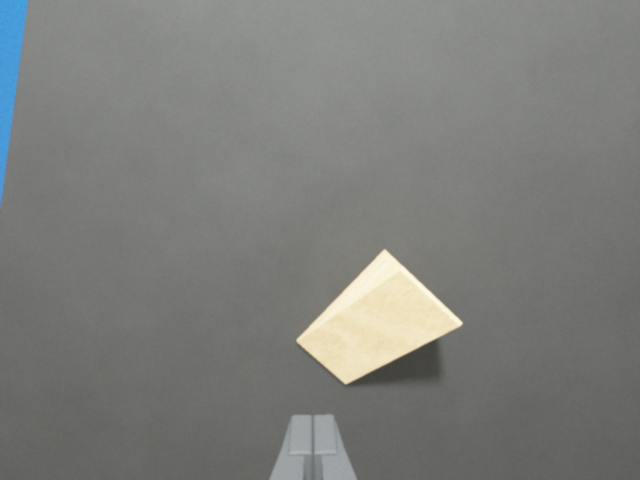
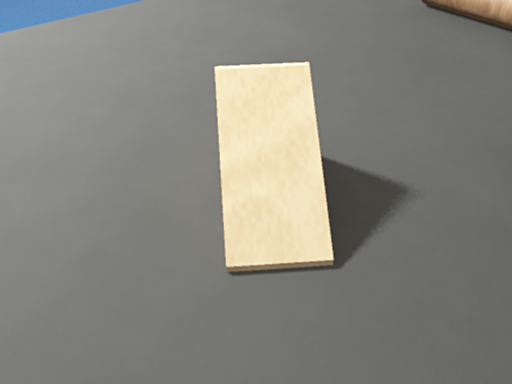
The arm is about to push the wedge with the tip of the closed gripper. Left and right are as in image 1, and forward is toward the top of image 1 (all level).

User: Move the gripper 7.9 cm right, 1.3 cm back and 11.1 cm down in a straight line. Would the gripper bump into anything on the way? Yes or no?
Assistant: Yes
